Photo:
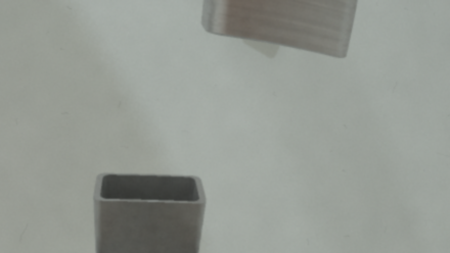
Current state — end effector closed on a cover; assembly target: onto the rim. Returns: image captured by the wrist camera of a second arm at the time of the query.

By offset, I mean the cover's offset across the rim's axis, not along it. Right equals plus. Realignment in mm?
-15 mm

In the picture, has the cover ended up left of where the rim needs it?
No

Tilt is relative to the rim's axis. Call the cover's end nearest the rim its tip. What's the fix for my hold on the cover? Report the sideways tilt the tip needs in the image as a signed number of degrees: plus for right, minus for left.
2.0°

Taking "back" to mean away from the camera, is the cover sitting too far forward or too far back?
too far back

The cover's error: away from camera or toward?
Away from the camera.
